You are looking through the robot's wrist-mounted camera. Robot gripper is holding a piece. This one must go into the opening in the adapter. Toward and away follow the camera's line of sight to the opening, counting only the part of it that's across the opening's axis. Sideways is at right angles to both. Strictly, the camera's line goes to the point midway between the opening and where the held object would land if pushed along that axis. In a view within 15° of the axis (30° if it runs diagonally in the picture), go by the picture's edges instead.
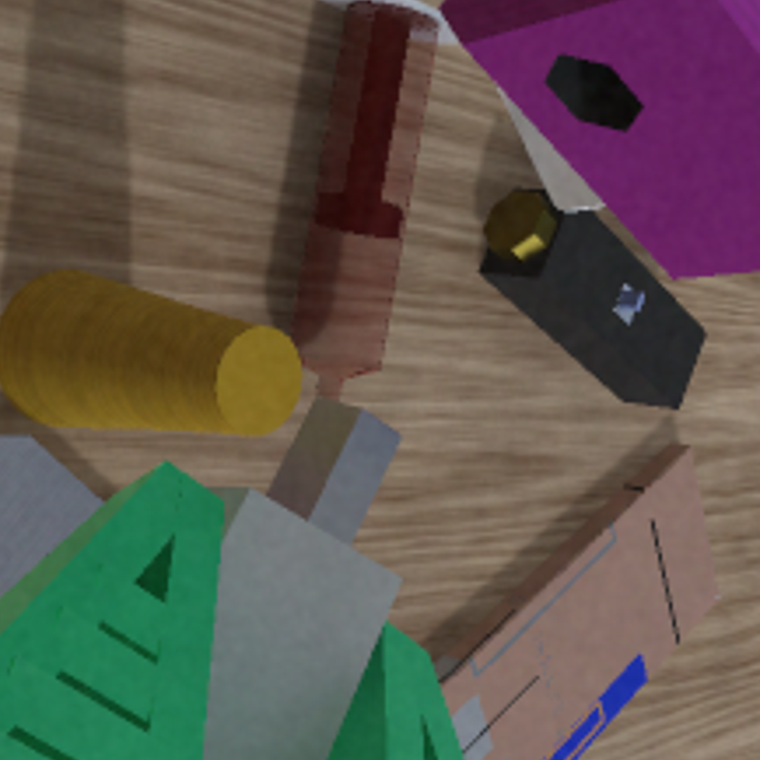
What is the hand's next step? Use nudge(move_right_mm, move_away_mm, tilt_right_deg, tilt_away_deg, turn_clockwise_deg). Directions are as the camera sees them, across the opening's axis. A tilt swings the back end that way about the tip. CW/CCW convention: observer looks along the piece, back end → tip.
nudge(2.4, -3.0, -5, -3, 1)

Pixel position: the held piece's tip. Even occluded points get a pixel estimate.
(357, 422)

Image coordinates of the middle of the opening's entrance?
(593, 93)

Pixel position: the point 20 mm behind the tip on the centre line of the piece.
(216, 711)

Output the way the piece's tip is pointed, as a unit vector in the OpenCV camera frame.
[0.34, -0.86, 0.37]

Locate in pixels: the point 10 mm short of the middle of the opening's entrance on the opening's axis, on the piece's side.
(532, 198)

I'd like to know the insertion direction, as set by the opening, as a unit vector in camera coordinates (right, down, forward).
[0.40, -0.81, 0.43]

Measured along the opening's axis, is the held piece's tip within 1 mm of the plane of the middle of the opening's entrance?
no

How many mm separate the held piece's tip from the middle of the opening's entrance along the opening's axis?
29.3 mm

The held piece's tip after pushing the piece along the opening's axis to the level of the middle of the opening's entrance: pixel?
(552, 95)

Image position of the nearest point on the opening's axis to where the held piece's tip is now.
(398, 427)
